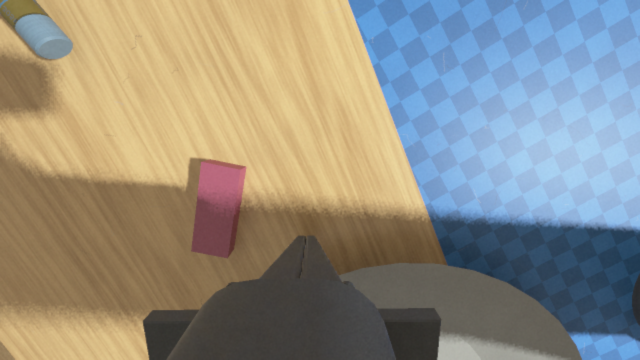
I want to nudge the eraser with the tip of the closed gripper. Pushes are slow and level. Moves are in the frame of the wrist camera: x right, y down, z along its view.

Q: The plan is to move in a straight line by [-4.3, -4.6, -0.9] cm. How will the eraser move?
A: It slides, and turns counterclockwise by about 20° (seen from above).
